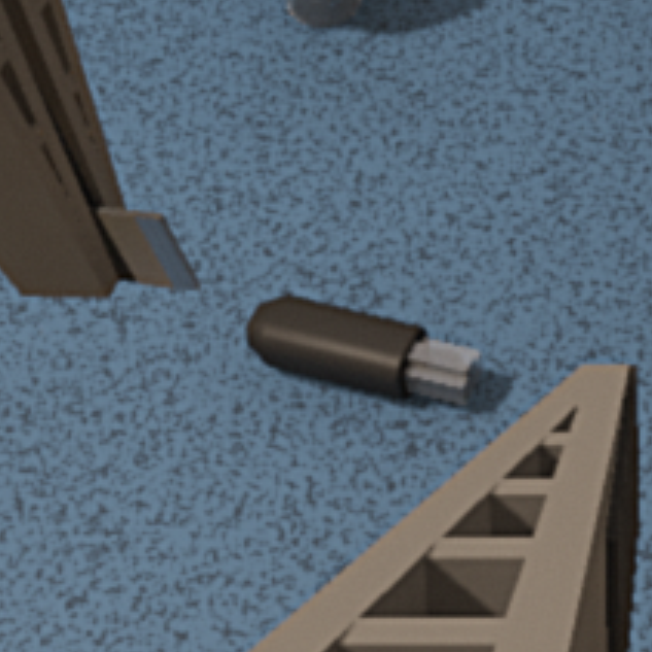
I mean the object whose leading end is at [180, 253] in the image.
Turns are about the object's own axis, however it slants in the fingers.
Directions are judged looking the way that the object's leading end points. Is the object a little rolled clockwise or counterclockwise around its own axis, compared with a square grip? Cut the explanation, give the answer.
clockwise
